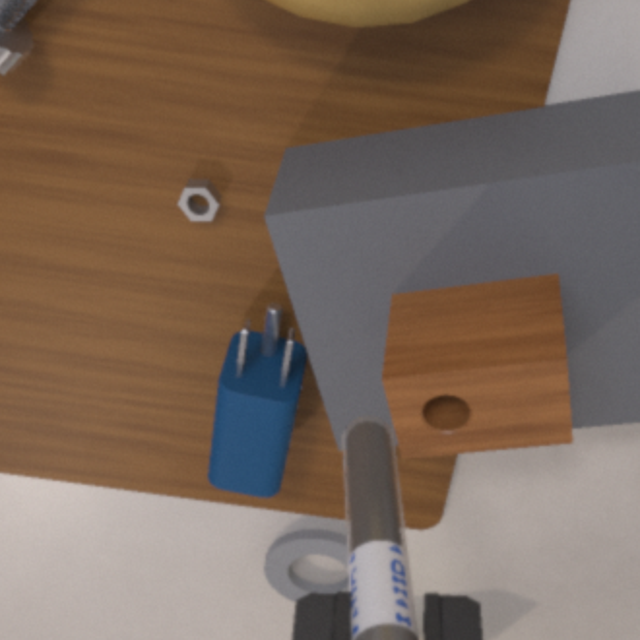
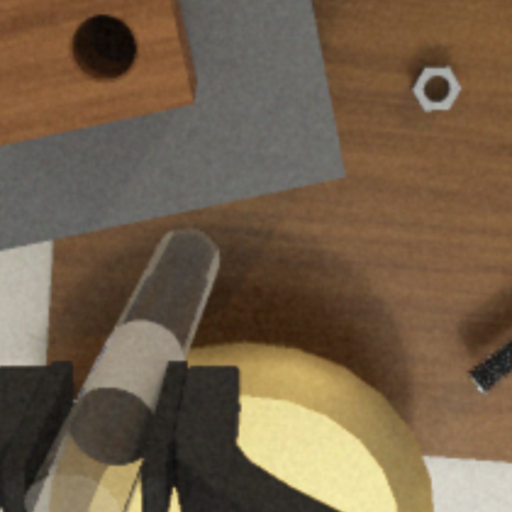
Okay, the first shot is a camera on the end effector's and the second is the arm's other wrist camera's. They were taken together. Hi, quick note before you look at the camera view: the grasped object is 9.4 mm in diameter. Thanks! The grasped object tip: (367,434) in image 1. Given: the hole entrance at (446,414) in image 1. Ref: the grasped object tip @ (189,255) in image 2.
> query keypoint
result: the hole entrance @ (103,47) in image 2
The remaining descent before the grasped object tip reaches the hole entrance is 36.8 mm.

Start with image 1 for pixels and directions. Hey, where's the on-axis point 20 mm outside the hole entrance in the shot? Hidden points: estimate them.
(443,476)
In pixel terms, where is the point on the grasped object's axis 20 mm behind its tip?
(373,506)
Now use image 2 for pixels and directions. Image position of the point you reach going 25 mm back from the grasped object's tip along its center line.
(156,327)
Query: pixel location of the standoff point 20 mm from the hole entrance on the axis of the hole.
(90,59)
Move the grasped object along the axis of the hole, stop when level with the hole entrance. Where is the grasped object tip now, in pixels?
(194,200)
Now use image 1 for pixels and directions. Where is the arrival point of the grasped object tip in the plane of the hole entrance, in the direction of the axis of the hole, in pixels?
(383,315)
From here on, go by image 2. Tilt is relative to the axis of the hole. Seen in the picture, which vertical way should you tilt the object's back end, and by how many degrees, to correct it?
Up, 6°
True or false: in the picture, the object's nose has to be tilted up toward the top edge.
False
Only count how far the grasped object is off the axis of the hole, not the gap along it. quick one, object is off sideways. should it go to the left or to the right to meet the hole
to the left
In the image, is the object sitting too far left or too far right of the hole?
Right
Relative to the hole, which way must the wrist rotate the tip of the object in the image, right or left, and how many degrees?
Left, 8 degrees
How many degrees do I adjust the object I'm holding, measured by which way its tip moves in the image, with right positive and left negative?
-8°
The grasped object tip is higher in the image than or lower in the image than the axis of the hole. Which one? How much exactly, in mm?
26.6 mm lower
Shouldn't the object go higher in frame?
Yes
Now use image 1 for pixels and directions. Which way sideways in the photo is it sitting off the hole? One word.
left
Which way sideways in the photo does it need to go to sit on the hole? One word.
right
